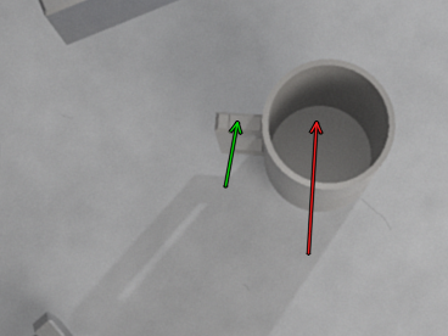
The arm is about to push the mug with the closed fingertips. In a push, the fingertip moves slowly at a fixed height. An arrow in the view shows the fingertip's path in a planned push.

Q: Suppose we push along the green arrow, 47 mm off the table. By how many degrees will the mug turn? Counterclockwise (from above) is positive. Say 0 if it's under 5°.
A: -33
